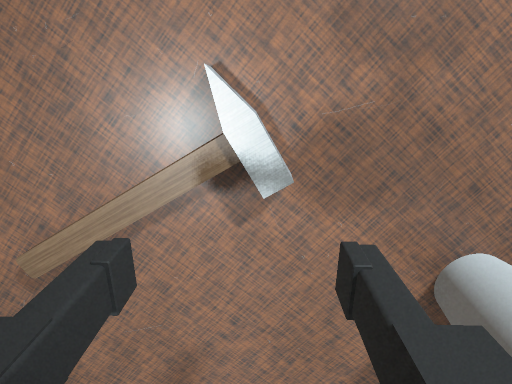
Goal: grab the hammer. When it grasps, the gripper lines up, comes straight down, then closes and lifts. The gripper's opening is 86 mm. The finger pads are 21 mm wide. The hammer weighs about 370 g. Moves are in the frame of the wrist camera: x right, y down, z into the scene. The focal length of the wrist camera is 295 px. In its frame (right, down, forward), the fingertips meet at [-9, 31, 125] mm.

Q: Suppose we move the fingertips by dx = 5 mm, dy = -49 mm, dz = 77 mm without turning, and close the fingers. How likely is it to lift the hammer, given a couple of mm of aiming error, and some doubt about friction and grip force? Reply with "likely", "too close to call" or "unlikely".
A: too close to call

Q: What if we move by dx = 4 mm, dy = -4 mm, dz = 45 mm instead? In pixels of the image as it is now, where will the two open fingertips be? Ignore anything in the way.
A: [173, 236] and [322, 238]

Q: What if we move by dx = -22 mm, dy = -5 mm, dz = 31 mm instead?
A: [116, 239] and [279, 241]

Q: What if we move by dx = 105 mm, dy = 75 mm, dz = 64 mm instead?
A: [338, 355] and [474, 358]

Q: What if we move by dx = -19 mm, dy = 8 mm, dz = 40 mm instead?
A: [130, 259] and [283, 261]
